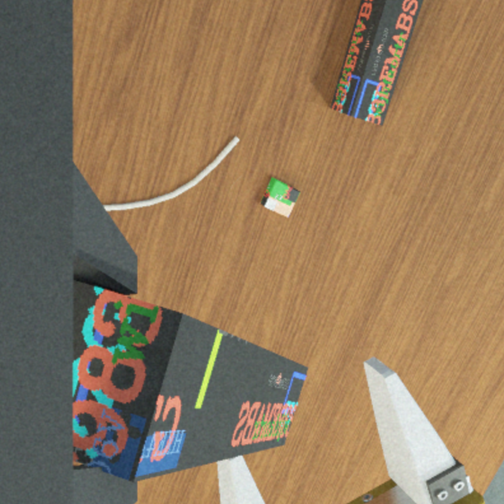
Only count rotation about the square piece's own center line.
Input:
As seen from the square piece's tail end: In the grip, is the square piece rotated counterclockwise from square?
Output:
No

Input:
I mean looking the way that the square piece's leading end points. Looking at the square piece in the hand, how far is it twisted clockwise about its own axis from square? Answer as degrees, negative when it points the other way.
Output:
+18

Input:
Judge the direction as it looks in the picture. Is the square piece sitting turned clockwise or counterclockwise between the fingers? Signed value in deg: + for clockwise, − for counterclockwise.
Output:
+18
